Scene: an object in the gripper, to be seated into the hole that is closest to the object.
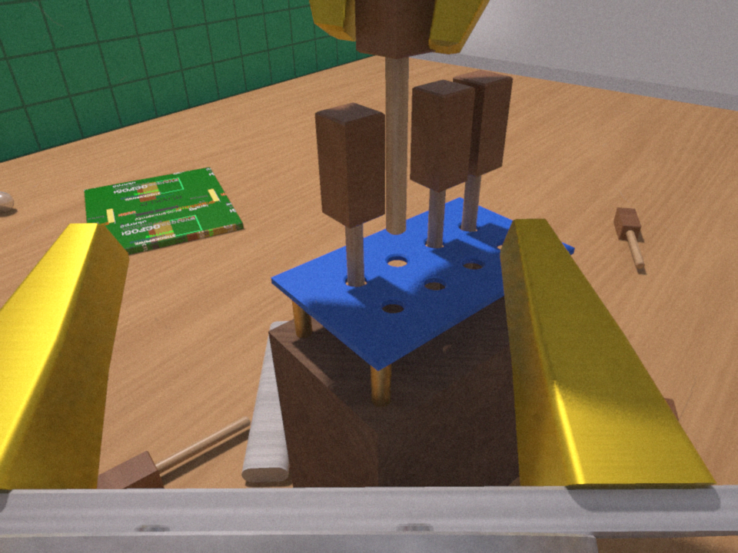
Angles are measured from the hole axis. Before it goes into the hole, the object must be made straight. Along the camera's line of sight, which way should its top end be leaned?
Toward the camera

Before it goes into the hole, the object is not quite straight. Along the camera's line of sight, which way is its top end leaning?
Away from the camera
